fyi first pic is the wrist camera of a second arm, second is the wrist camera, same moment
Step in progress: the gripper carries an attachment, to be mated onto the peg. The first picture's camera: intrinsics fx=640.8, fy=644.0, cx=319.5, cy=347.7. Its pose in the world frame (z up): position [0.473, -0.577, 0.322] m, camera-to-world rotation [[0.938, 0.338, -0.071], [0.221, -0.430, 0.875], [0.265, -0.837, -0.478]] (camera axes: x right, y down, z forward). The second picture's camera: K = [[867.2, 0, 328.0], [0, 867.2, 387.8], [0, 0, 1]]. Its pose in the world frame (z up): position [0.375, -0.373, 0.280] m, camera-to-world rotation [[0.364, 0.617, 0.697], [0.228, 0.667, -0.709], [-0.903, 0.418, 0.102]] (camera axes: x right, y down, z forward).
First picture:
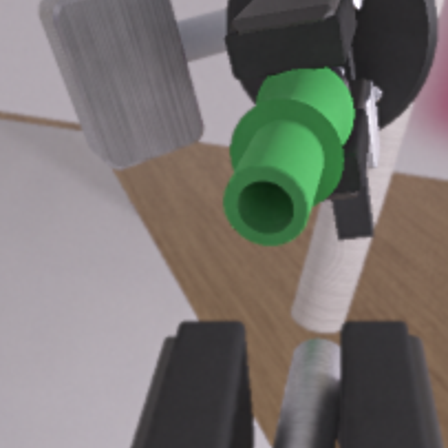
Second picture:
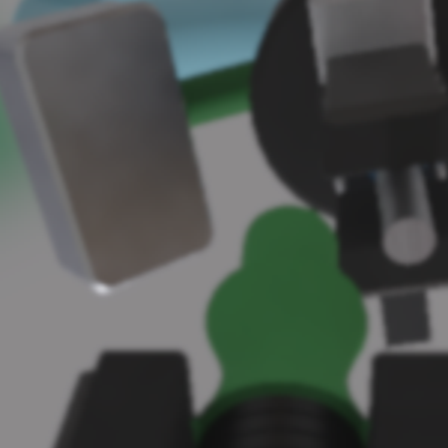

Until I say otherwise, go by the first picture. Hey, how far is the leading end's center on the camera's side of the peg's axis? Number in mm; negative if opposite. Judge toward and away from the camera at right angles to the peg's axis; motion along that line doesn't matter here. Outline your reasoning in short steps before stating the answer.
The first picture: leading end at (265, 208), peg at (319, 360)
The second picture: leading end at (290, 246), peg at (409, 241)
Let g be the gap along the axis, d the offset away from the first picture's camera, and s the offset to the right in the first picture
s ≈ -14.4 mm
In the first picture it looks 22.3 mm out along the axis: 0.64 g - 0.76 d - 0.09 s = 22.3
In the second picture it looks -17.5 mm across the axis (right is positive): 0.98 d + 0.2 s = -17.5
Solving: g = 15.1 mm, d = -14.9 mm
So: 14.9
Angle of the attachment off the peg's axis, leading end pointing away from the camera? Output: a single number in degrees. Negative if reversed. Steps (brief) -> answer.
Leading end at (265, 208)
50 mm back along its center line: (307, 107)
If it were straight, that would be at (305, 105)
The difference has a component of 1.5 px away from the camera
At about 4.57 px/mm, that's 1.5 / 4.57 = 0.3 mm
Its back end leans asin(0.3 / 50) = 0° that way
So: 0
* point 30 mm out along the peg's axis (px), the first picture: (336, 261)
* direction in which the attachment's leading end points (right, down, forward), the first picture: [-0.12, 0.61, -0.78]
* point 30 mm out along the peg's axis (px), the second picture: (426, 345)
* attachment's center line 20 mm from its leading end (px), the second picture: (287, 322)
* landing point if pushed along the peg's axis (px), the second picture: (292, 201)
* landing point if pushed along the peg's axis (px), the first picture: (246, 256)
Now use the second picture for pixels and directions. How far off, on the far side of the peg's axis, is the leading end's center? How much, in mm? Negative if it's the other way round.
-8.8
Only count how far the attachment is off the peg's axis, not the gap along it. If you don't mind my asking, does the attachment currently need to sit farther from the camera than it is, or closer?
farther
